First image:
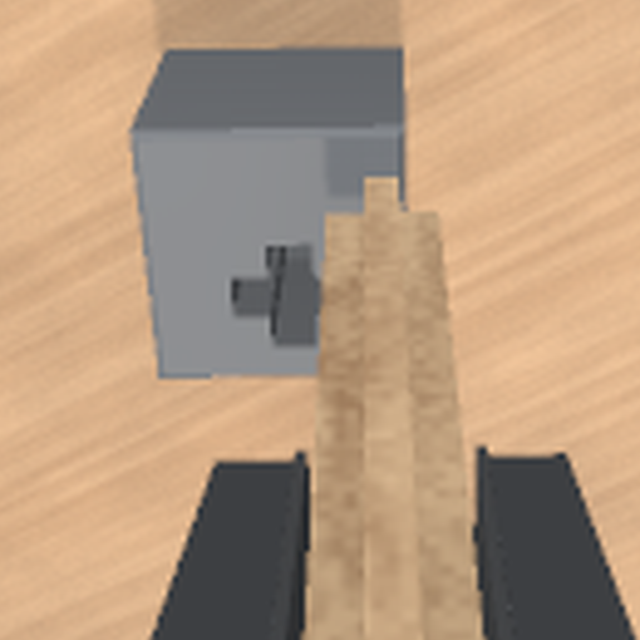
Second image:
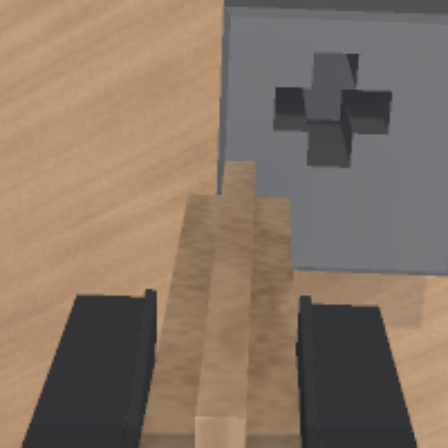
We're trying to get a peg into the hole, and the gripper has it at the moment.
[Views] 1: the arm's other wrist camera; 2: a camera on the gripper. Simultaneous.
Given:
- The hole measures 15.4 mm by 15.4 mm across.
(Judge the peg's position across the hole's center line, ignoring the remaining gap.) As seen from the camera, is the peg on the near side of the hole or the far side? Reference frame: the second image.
far

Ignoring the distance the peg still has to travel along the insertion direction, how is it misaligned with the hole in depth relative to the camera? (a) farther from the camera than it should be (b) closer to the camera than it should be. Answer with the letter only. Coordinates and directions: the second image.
a

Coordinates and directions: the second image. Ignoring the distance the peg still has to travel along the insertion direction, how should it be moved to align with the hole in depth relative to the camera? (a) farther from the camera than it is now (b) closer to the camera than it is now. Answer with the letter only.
b

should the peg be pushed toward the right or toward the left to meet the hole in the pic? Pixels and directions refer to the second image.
toward the right

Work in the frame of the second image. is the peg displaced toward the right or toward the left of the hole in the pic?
toward the left

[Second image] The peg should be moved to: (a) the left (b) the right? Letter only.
b

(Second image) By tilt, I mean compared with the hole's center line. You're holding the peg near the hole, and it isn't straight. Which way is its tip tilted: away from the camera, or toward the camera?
away

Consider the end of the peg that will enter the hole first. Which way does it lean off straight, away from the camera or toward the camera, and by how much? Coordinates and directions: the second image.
Away from the camera, 2°
